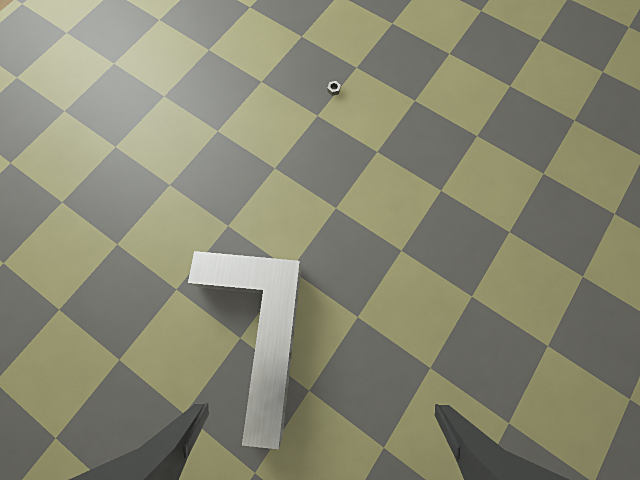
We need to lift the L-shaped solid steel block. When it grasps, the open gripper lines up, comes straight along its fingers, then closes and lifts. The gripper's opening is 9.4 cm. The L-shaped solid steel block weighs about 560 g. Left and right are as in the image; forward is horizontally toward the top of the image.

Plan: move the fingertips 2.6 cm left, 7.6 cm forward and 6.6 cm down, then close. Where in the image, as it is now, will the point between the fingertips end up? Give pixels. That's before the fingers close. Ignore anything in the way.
[281, 263]

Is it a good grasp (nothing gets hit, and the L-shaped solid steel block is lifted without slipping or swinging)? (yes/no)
no

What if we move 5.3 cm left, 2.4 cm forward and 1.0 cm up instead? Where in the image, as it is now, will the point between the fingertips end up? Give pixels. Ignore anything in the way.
[192, 348]

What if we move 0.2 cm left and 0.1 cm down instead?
[315, 407]

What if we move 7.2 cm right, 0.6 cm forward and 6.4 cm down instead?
[443, 378]

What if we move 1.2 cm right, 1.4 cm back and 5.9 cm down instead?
[343, 417]
